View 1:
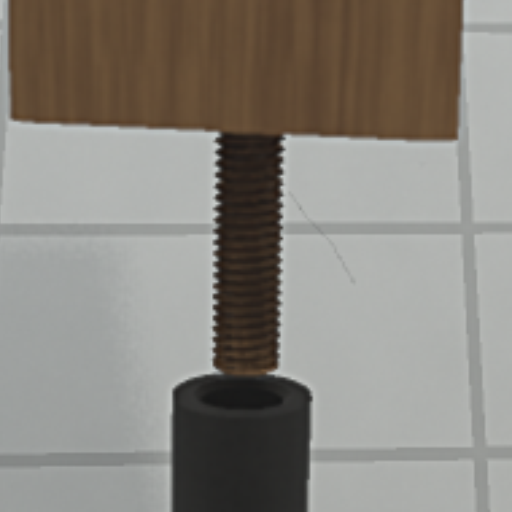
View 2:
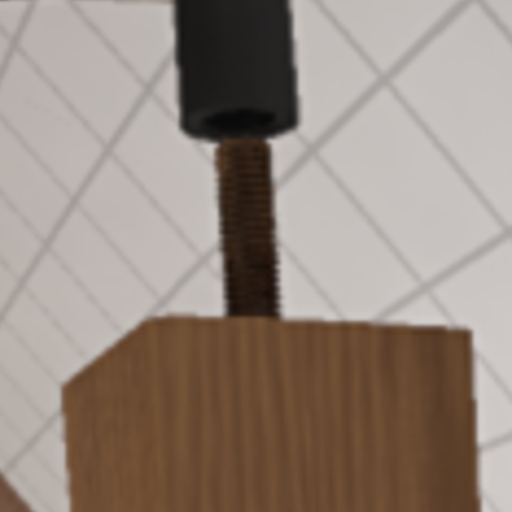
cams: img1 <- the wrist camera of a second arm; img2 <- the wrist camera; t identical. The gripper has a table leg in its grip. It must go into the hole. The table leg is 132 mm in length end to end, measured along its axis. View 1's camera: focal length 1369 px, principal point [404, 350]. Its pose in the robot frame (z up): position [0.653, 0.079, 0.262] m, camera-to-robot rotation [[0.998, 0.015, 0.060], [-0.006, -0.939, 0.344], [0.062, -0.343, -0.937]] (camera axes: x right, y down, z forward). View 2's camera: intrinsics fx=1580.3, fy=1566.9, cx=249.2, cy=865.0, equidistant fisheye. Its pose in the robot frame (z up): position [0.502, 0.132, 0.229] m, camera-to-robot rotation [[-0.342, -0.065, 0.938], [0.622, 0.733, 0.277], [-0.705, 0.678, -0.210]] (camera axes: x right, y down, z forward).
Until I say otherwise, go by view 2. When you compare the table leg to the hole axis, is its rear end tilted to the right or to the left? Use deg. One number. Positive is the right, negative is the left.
0

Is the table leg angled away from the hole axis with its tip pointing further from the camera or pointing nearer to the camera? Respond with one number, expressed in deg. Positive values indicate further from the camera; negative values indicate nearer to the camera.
0

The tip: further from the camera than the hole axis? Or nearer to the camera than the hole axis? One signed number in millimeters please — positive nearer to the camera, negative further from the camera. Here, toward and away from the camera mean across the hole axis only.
-0.3
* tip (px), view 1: [245, 366]
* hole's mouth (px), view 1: [242, 393]
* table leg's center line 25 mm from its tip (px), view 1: [251, 77]
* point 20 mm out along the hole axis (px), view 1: [246, 167]
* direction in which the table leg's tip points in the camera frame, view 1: [-0.05, 0.95, 0.29]
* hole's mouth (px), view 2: [240, 123]
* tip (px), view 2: [242, 146]
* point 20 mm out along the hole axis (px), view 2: [252, 307]
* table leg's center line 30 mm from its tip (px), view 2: [261, 428]
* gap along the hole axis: 2.5 mm
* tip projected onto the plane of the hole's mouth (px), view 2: [241, 124]
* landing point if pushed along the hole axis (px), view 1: [245, 393]
